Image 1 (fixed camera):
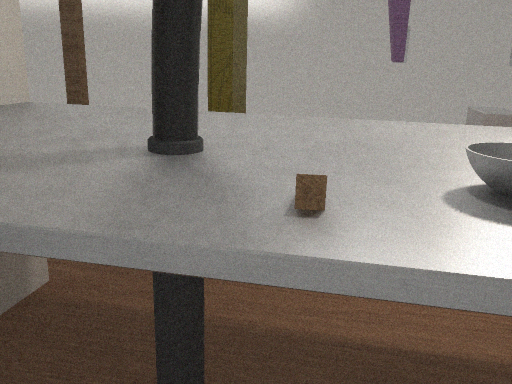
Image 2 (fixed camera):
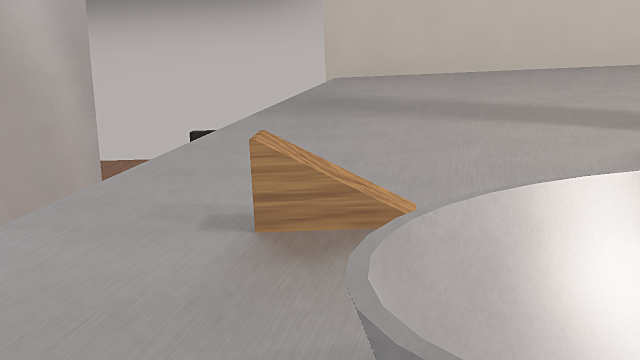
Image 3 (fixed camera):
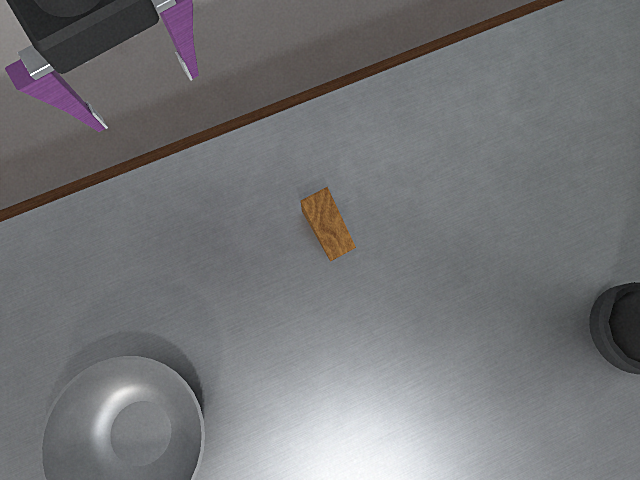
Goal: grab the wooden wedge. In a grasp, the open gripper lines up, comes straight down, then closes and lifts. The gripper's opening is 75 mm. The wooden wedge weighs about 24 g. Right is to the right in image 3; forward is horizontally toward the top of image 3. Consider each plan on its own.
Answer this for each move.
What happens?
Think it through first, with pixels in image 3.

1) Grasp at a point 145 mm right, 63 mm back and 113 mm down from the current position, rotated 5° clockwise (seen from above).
Open fingertips: (292, 231) and (358, 197)
Their height above the table: 34 mm
Way in: clear.
Between the pads: nothing. They close 6 mm short of it.
Answer: The fingers miss it, and close on air.

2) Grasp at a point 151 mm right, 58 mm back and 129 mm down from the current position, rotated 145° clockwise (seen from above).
Open fingertips: (317, 247) and (343, 182)
Their height above the table: 17 mm
Way in: clear.
The fingers overlap it by 16 mm from their tips.
They meet a corner or a slope.
That's too steep for friction to hold.
Answer: It slips out of the fingers as they lift.

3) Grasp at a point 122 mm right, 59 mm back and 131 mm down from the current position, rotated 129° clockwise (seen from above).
Open fingertips: (298, 250) and (306, 182)
Their height above the table: 15 mm
Way in: clear.
The fingers overlap it by 21 mm from their tips.
They meet a corner or a slope.
That's too steep for friction to hold.
Answer: It slips out as the fingers close.

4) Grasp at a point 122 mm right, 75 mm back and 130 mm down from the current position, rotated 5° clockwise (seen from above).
Open fingertips: (270, 246) and (334, 213)
Their height above the table: 17 mm
Way in: a finger hits the wooden wedge at (333, 205).
Answer: A finger hits the wooden wedge on the way in.

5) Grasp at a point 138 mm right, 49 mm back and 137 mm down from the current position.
Open fingertips: (288, 227) and (347, 190)
Their height above the table: 10 mm
Way in: clear.
The fingers overlap it by 27 mm from their tips.
Width at the pads: 31 mm
Once gripped, the pads press on it about 5° from head-on.
Weight: about 24 g
Center of mass: (324, 219), 14 mm horizontally from the middle of where it's gripped
The pads can hold that.
Answer: It's held firmly, and lifts cleanly.

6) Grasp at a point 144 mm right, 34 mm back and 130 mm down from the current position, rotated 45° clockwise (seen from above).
Open fingertips: (289, 186) and (359, 199)
Their height above the table: 17 mm
Way in: clear.
The fingers overlap it by 20 mm from their tips.
They meet a corner or a slope.
That's too steep for friction to hold.
Answer: It slips out as the fingers close.
